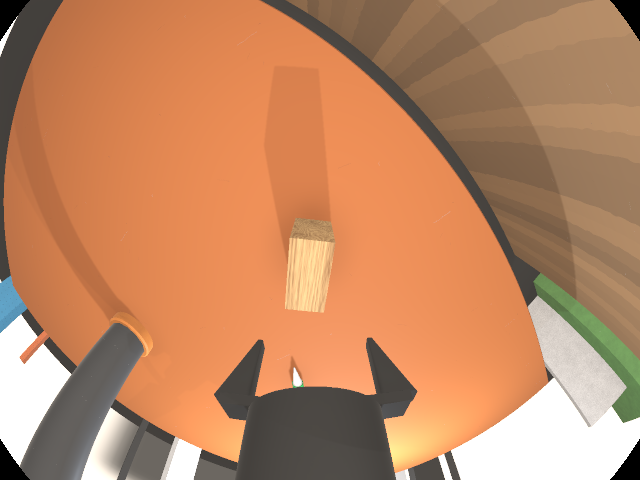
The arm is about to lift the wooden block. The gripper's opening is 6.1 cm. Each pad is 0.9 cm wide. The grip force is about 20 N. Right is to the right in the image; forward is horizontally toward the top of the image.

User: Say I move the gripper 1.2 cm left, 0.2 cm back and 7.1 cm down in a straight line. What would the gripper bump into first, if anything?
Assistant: Nothing
